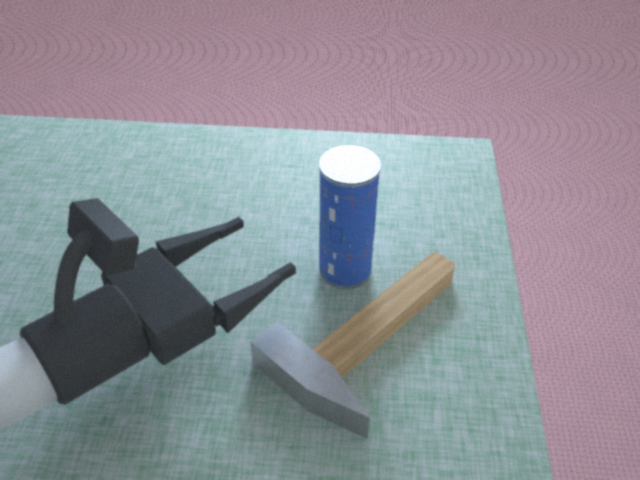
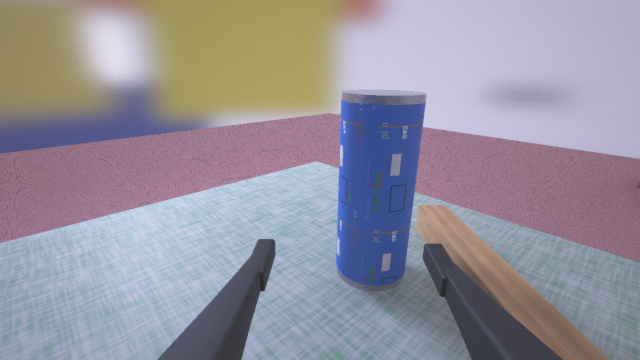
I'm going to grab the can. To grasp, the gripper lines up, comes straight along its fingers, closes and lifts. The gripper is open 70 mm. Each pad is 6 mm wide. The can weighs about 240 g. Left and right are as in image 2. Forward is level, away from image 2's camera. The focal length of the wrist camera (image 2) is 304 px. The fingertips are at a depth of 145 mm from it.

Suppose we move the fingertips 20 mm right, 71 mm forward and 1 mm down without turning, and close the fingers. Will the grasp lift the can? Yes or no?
Yes
